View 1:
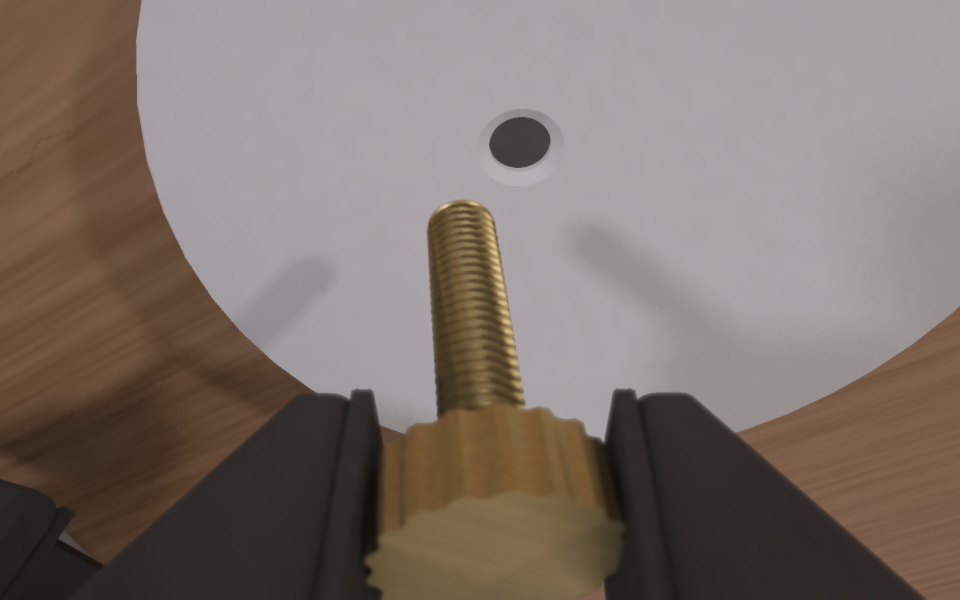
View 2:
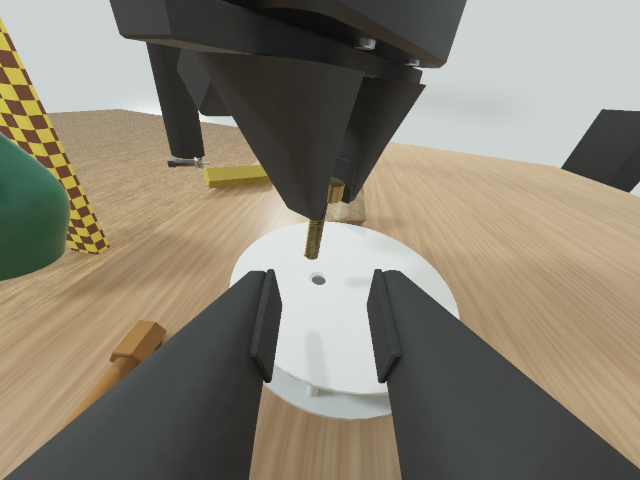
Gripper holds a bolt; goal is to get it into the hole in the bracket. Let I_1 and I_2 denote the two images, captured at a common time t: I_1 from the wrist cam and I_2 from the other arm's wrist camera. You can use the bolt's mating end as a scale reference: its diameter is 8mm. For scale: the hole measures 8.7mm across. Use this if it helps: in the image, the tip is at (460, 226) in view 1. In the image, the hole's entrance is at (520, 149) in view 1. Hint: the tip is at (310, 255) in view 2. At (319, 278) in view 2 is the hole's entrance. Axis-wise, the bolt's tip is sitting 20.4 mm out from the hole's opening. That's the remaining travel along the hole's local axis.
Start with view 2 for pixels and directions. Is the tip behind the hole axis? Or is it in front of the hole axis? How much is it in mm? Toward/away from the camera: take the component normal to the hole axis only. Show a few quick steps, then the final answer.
View 2: tip at (310, 255), hole at (319, 278)
View 1: tip at (460, 226), hole at (520, 149)
Let g be the gap along the axis, d the offset away from view 2's camera, and s the offset to the right in view 2
s ≈ -6.4 mm
In view 2 it looks 11.0 mm out along the axis: 0.73 g + 0.68 d + 0.02 s = 11.0
In view 1 it looks -7.9 mm across the axis (right is positive): 0.9 d + 0.43 s = -7.9
Solving: g = 20.6 mm, d = -5.7 mm
=> in front, 5.7 mm
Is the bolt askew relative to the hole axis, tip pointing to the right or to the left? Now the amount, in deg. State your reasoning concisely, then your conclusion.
Tip at (310, 255)
20 mm back along its center line: (316, 222)
If it were straight, that would be at (314, 222)
The difference has a component of 1.5 px to the right
At about 2.08 px/mm, that's 1.5 / 2.08 = 0.7 mm
Its back end leans asin(0.7 / 20) = 2° that way, so its tip points to the left
=> left, 2°
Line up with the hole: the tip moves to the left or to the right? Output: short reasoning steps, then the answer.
Tip at (310, 255), hole at (319, 278)
Gap along the axis ≈ 20.4 mm
Pushed straight in, it lands at (307, 283)
Its miss has a component of 10.9 px to the left
Scale that way ≈ 1.7 px/mm
Offset = 10.9 / 1.7 = 6.4 mm
=> right
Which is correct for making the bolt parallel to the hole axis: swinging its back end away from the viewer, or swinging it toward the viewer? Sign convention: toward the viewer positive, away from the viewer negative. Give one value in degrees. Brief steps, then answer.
If it were straight, the bolt would be seen about 53° from end-on
It's seen about 55° from end-on
Its back end leans 55 - 53 = 2° away from the viewer, so its tip points toward the viewer
=> +2
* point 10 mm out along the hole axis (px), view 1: (525, 189)
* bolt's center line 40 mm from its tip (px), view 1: (497, 555)
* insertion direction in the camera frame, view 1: [-0.02, -0.68, 0.73]
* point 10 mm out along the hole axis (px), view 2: (321, 265)
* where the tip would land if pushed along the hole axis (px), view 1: (460, 136)
